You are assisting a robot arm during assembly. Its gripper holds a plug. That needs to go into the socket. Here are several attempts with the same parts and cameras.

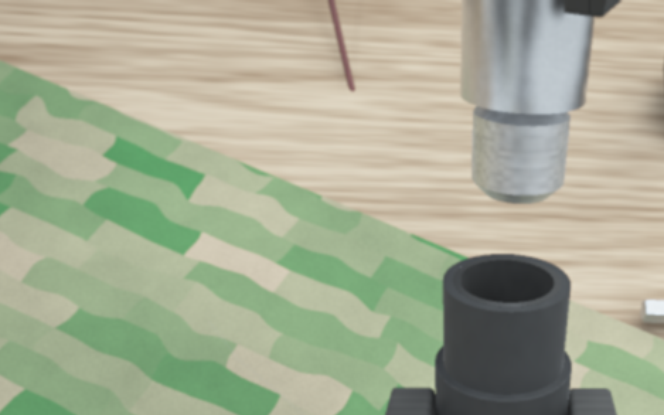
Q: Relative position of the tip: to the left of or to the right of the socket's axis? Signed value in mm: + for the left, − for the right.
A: -0.9
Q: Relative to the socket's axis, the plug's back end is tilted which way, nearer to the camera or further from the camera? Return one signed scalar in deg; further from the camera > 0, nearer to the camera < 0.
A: 2
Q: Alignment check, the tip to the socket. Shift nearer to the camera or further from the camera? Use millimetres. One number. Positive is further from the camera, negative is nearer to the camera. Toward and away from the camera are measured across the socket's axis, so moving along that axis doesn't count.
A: -5.6
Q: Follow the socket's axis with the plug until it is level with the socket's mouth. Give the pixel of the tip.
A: (513, 265)
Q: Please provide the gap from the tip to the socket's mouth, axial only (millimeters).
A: 12.3

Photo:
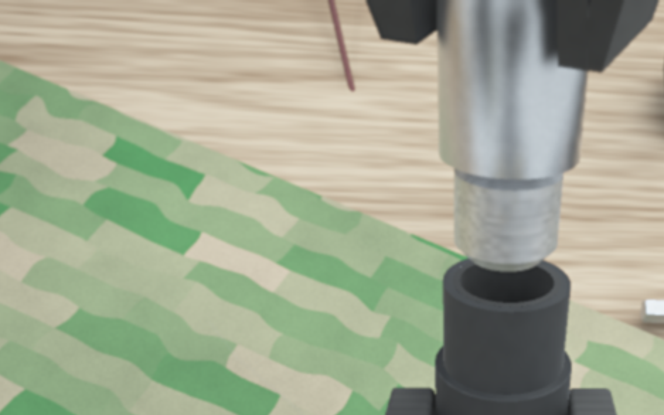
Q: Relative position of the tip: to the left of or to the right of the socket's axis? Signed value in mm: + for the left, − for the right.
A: 0.4
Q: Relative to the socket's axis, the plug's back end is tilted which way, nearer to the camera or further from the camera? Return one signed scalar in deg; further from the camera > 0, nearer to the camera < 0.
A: 0
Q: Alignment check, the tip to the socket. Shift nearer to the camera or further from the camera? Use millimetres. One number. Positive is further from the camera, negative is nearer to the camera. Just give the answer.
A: 11.8
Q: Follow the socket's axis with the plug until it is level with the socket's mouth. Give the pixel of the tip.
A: (502, 316)
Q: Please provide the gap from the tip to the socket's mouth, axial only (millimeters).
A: 9.7

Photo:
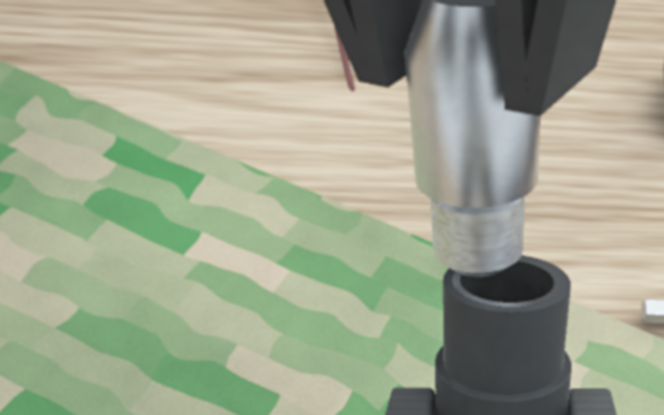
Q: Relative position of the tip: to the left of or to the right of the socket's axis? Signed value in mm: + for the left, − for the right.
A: 4.6
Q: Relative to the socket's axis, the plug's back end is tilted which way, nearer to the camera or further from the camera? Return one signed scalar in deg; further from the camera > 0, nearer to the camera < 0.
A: -7
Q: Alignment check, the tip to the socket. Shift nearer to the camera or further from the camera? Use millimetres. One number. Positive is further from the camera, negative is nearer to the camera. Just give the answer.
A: -2.6
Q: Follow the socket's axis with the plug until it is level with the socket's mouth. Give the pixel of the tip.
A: (478, 272)
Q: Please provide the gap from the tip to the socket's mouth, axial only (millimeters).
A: 2.3

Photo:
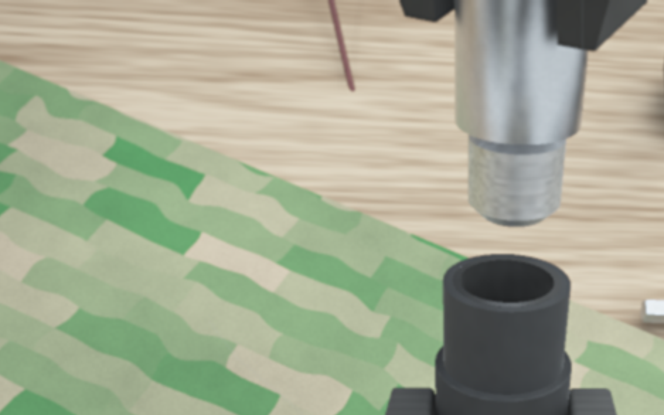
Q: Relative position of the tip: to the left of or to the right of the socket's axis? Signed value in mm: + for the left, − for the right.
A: -0.6
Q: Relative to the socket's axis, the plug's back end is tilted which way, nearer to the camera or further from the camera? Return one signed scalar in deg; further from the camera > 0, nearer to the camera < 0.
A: -3
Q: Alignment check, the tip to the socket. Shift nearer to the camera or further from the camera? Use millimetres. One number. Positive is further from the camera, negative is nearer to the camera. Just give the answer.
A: -3.7
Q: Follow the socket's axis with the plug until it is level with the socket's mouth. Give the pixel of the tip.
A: (510, 270)
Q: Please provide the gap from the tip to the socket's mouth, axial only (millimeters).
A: 9.7

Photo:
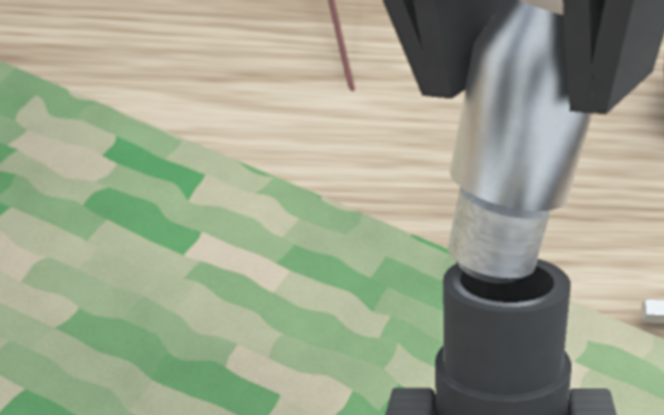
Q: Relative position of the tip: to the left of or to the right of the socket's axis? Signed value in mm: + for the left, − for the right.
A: 3.0
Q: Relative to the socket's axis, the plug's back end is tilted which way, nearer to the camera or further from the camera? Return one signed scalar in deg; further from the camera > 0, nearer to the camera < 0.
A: 0
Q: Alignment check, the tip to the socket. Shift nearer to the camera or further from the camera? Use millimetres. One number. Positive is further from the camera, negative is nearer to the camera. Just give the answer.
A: -2.2
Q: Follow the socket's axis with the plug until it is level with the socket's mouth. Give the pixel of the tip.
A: (488, 273)
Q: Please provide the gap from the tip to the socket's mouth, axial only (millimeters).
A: 1.1

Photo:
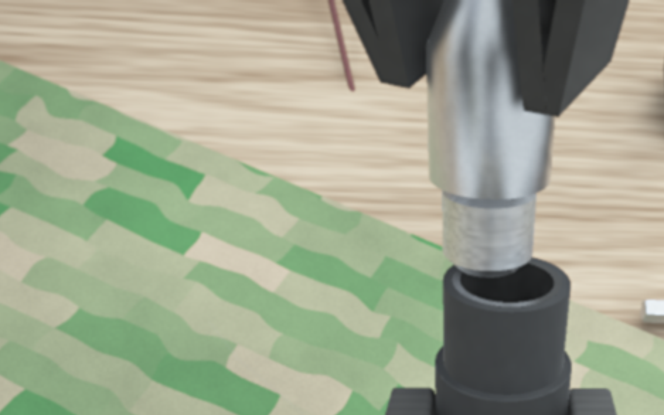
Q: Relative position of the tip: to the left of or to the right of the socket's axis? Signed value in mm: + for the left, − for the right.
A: 3.2
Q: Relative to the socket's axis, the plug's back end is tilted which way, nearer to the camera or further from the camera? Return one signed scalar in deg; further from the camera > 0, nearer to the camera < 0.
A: 0
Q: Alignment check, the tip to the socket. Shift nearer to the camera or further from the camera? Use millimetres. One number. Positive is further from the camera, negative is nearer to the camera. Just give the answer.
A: -2.3
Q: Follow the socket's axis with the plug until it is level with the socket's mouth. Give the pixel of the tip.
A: (487, 273)
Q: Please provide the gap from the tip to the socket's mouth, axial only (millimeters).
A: 1.8
